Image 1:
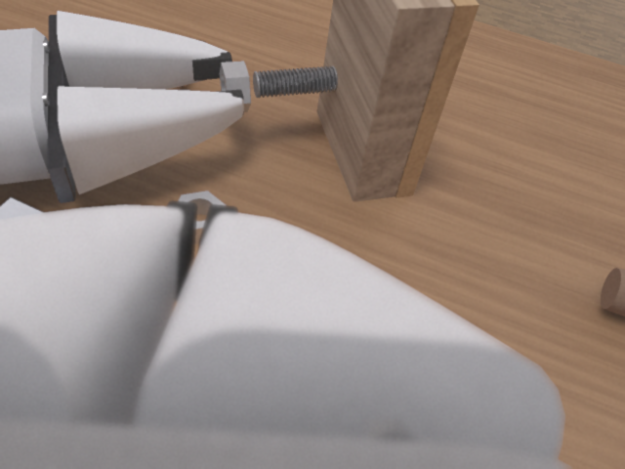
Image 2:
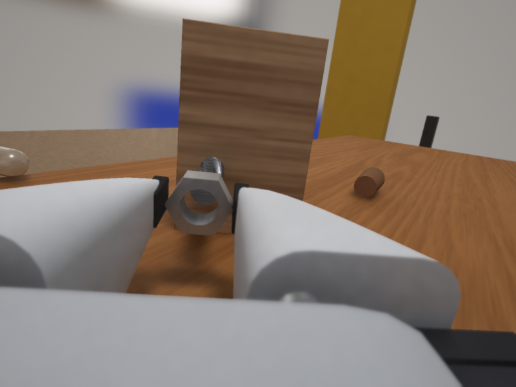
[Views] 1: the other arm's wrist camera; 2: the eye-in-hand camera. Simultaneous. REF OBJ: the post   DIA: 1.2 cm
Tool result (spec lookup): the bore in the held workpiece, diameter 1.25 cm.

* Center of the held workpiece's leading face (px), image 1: x=246, y=86
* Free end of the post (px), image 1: x=255, y=84
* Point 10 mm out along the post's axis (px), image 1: x=232, y=86
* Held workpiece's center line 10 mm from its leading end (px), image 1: x=223, y=88
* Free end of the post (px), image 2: x=205, y=191
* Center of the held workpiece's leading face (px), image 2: x=202, y=197
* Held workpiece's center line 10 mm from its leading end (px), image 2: x=199, y=207
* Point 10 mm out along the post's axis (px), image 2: x=202, y=199
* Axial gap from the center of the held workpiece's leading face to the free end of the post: 3.8 mm
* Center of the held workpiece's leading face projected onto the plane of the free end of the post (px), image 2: x=203, y=194
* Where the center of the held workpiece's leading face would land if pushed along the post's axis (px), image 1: x=254, y=86
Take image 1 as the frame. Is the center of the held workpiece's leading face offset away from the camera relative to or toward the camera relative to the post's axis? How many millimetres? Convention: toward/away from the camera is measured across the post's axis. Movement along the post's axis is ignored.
Away, 1.4 mm
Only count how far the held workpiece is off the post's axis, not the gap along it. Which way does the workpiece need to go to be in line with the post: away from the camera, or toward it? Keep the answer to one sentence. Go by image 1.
It needs to go toward the camera.
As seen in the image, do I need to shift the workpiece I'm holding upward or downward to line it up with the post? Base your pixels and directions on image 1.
upward
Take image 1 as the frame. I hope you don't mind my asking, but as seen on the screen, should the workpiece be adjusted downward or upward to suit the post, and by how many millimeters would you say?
Upward, 0.7 mm
